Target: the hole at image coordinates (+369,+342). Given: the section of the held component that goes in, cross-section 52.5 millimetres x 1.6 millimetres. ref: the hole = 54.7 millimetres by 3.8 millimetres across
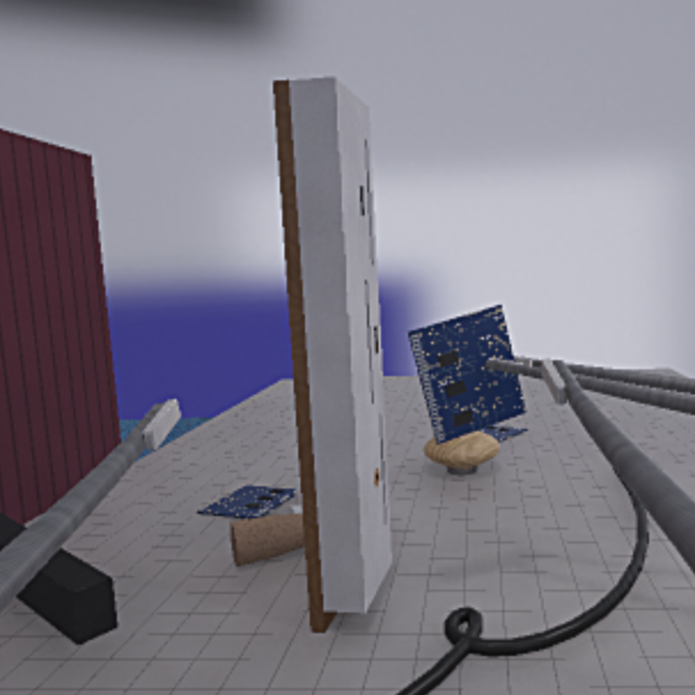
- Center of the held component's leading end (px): (422, 389)
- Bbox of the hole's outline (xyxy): [365, 280, 373, 405]
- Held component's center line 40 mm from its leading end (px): (502, 362)
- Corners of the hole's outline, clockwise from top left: (365, 280), (367, 280), (373, 403), (371, 405)
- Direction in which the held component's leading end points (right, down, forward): [-0.91, 0.29, -0.31]
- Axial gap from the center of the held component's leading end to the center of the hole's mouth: 22.4 mm
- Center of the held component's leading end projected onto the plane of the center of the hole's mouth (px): (373, 389)

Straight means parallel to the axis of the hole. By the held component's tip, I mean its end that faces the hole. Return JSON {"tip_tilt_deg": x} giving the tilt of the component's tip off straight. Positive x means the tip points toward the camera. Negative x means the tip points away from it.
{"tip_tilt_deg": 27}

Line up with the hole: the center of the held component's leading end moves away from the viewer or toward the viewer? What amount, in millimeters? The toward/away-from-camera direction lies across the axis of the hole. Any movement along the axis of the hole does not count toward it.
Hard to tell from this view: somewhere between 9.0 mm toward and 6.0 mm away. I'd look again from closer, or from another side.

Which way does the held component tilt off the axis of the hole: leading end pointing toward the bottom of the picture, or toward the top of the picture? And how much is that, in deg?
Down, 16 deg

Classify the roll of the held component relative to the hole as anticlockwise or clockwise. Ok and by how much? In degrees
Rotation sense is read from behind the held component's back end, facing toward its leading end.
Anticlockwise, 2 deg

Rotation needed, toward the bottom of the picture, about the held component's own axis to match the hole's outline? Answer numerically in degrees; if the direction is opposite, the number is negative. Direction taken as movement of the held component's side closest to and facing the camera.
-2

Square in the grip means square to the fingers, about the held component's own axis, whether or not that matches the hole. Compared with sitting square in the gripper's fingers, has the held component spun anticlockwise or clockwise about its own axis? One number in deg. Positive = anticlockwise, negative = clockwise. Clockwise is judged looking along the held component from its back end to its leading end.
+10
